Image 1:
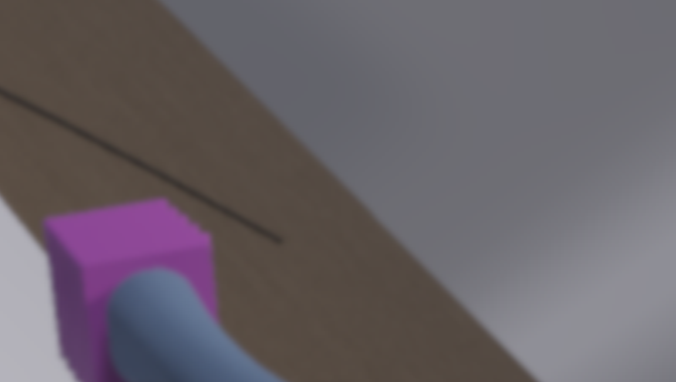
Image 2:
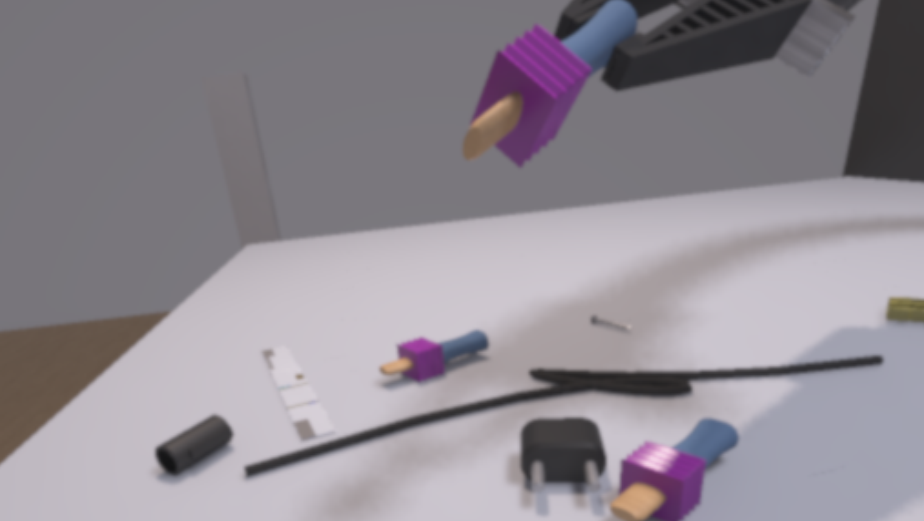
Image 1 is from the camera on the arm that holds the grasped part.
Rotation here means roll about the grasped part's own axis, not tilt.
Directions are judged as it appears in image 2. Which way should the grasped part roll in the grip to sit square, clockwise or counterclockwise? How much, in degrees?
9° counterclockwise
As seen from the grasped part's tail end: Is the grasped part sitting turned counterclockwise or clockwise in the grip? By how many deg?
9° counterclockwise
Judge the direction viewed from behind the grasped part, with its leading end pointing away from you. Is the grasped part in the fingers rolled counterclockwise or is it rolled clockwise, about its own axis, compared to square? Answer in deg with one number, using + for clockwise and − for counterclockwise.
-9
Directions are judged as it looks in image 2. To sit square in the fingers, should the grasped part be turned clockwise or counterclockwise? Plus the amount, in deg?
9° counterclockwise
